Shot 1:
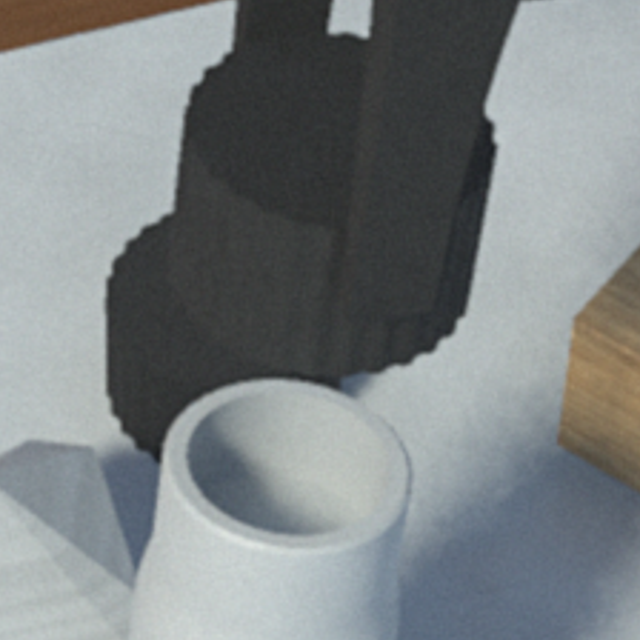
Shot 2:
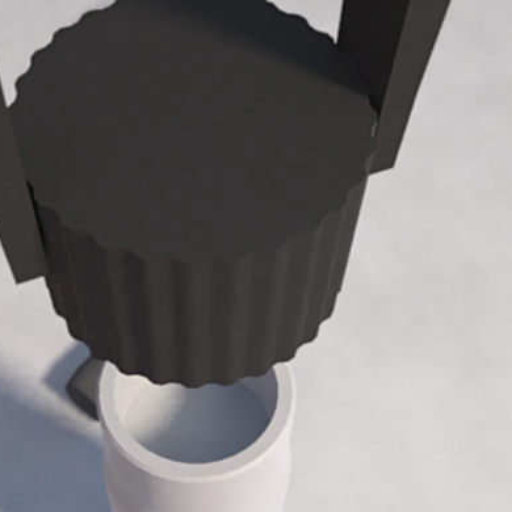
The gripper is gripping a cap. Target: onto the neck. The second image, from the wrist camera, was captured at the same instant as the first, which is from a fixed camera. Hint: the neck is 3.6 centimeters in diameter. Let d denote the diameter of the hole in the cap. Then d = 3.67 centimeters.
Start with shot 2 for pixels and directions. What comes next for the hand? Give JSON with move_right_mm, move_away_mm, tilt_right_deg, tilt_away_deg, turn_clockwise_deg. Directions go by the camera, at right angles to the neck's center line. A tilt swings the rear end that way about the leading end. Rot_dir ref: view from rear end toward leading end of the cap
{"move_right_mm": 0.1, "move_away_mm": -0.1, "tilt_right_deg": 0, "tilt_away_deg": 0, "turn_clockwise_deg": 0}
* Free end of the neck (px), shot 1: (288, 462)
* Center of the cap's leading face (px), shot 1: (318, 273)
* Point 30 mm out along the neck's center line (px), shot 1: (312, 307)
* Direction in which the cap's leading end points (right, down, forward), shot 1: [-0.08, 0.72, 0.69]
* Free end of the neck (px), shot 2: (196, 389)
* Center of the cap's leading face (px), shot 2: (194, 259)
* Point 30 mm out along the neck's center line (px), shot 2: (195, 286)
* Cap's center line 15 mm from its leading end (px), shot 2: (193, 182)
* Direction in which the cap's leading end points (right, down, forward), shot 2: [-0.02, 0.41, 0.91]
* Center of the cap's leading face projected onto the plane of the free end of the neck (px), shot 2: (195, 388)
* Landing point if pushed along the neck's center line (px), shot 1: (289, 462)
